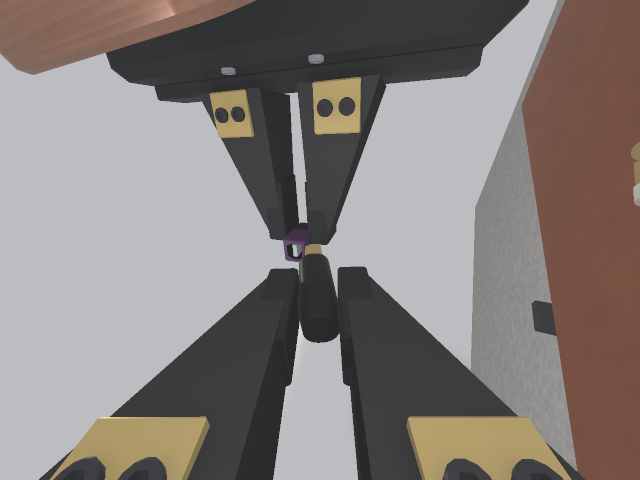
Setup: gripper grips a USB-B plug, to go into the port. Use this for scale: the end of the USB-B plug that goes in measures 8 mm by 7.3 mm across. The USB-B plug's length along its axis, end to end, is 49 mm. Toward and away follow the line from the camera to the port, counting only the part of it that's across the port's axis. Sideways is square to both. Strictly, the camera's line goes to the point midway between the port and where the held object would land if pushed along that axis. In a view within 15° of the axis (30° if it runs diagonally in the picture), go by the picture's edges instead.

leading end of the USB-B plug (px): (312, 251)
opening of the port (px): (294, 251)
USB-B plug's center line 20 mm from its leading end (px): (315, 274)
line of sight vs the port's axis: 38.2°
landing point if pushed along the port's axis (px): (313, 249)
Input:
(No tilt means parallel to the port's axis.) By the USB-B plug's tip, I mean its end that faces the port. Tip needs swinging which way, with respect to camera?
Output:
Toward the camera.
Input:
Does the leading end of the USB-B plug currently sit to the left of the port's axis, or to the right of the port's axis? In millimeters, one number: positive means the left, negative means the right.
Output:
-7
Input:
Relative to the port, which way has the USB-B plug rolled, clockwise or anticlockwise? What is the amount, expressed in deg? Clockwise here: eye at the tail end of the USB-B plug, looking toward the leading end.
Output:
2.2° clockwise
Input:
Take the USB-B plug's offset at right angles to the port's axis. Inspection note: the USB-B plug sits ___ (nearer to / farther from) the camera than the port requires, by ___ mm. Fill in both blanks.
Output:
Nearer to, 8 mm
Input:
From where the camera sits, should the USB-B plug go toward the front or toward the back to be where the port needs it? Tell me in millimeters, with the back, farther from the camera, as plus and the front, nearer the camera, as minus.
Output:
+8 mm
